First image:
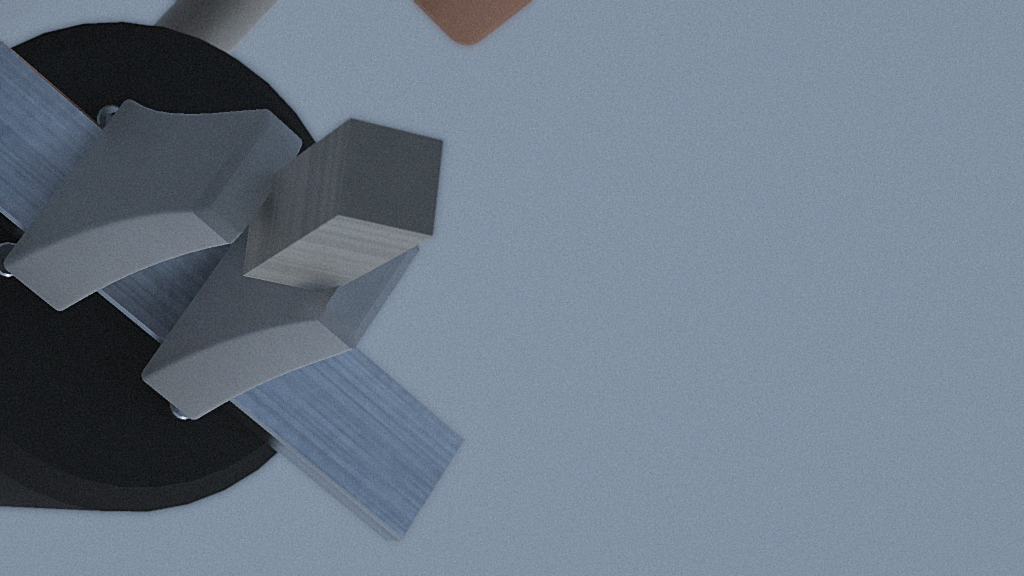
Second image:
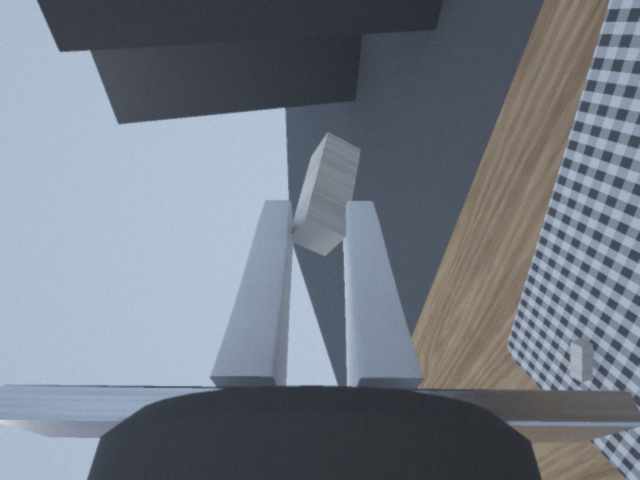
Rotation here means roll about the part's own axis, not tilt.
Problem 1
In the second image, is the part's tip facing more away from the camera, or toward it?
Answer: Away
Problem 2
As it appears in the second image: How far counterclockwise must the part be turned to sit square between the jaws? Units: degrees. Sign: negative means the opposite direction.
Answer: 26.1
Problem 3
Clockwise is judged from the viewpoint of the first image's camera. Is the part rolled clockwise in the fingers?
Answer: No
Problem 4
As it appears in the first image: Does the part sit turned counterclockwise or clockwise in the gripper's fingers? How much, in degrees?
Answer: 26.1° counterclockwise
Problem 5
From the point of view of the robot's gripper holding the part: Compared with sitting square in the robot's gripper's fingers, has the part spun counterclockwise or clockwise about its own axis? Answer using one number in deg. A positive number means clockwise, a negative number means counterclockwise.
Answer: 26.1
